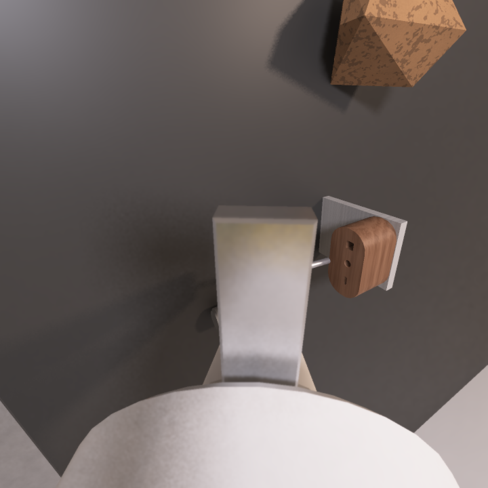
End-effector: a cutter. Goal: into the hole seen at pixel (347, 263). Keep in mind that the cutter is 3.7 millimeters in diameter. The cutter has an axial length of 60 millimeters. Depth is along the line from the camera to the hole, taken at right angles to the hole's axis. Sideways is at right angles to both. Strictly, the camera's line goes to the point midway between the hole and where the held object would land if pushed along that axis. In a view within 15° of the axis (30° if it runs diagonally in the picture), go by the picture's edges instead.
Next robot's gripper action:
Swing the cutter's rear end 5° down in the image, pivoting on its leading end. Move the cutter 5.9 mm down in the image and 6.7 mm closer to the camera. Then guide it straight in.
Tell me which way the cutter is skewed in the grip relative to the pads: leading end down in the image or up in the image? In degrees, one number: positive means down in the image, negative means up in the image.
0
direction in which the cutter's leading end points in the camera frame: [0.90, -0.19, 0.39]
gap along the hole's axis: 5.7 mm
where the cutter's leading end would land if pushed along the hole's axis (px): [335, 257]
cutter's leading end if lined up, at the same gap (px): [340, 266]
